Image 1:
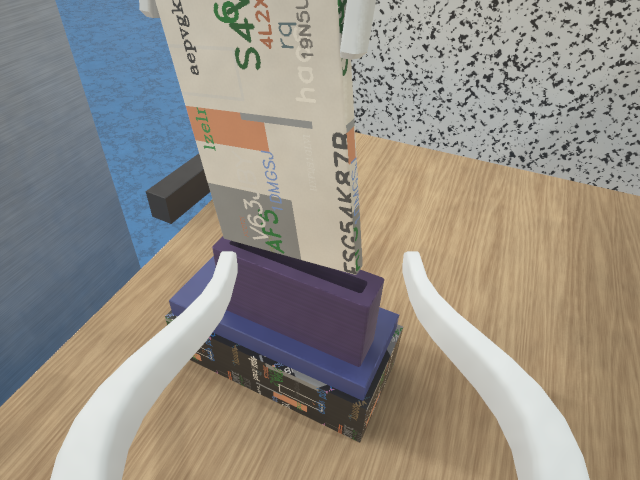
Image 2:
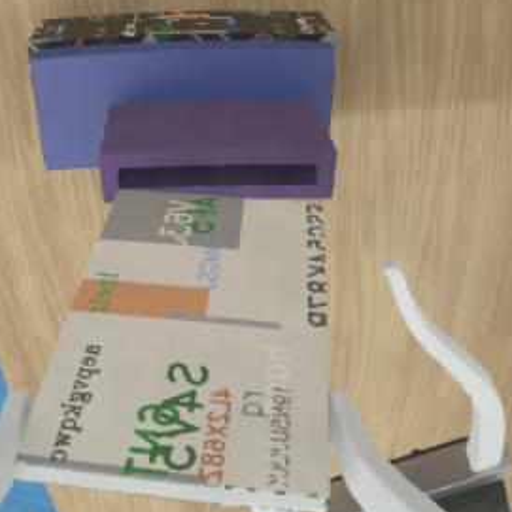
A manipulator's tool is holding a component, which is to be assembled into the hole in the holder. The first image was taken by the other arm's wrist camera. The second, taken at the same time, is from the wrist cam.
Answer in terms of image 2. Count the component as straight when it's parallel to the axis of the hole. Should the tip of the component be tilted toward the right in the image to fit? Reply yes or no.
no
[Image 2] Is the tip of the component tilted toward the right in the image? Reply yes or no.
yes
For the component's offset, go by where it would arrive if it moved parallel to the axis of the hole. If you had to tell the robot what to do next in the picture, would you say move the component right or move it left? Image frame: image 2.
I'd say move it right.
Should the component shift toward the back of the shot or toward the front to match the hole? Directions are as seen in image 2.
Toward the front
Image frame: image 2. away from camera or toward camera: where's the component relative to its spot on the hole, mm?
away from camera, 6 mm
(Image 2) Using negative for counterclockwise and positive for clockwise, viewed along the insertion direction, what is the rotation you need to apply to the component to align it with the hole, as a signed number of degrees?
-2°
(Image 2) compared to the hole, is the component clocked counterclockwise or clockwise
clockwise
